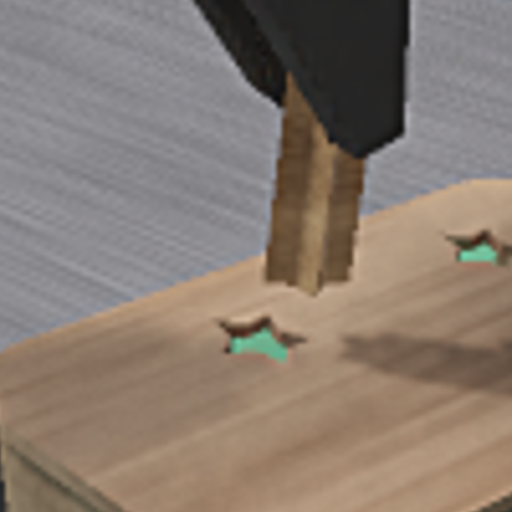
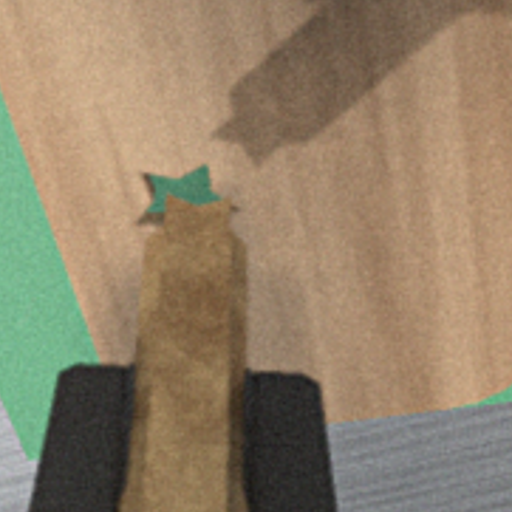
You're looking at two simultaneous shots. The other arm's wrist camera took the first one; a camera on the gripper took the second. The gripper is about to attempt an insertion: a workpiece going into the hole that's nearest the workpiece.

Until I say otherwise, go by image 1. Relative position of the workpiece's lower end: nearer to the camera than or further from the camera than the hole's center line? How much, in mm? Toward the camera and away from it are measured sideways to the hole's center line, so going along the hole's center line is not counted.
Further, 1 mm

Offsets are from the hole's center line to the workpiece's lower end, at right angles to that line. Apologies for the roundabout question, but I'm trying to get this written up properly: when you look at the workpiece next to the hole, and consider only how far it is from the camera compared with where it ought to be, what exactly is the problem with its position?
It's too far from the camera

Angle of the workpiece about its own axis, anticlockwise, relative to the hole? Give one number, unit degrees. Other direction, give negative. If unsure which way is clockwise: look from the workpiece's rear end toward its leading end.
-14
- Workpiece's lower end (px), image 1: (302, 276)
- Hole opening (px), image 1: (261, 337)
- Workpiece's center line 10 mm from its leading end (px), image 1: (312, 198)
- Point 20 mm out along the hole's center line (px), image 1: (281, 182)
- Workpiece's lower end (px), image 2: (197, 229)
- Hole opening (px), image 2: (184, 204)
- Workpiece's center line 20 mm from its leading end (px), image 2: (190, 377)
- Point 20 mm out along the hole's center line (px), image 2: (177, 338)
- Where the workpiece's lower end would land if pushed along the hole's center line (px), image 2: (199, 178)
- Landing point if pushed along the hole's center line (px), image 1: (294, 337)

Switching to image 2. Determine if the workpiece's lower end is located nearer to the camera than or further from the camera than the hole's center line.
Nearer
